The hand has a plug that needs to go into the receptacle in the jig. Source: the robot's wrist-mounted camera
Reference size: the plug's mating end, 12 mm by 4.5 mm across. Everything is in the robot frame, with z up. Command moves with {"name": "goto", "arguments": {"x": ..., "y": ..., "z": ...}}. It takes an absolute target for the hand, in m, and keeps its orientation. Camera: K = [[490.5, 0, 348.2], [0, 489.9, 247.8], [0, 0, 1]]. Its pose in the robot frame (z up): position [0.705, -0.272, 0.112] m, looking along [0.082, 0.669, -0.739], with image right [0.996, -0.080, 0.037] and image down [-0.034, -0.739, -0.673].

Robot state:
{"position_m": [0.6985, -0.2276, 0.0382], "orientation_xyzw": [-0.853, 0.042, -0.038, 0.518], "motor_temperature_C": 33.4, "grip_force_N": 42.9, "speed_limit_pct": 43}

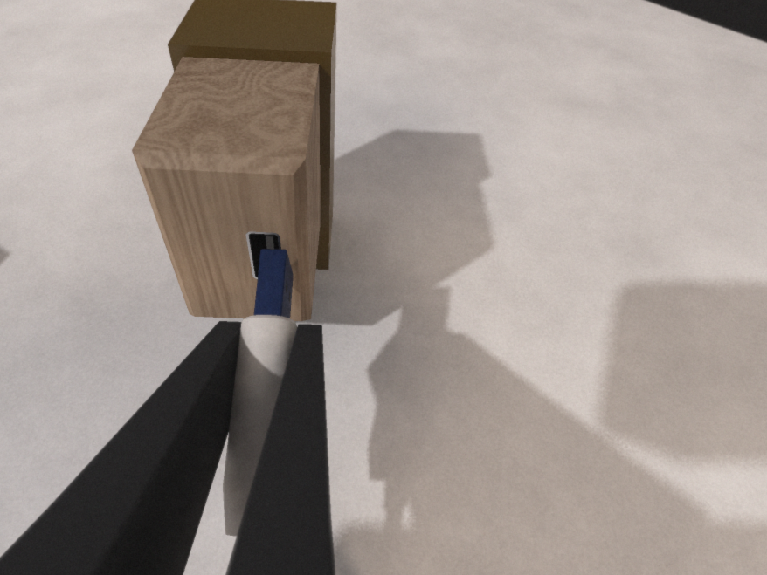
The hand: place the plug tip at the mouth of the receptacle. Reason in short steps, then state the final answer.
Now at [0.6985, -0.2276, 0.0382]
Move by [-0.0025, 0.0032, -0.0021]
x: 0.6985 - 0.0025 = 0.6960
y: -0.2276 + 0.0032 = -0.2244
z: 0.0382 - 0.0021 = 0.0361
Answer: {"name": "goto", "arguments": {"x": 0.6960, "y": -0.2244, "z": 0.0361}}
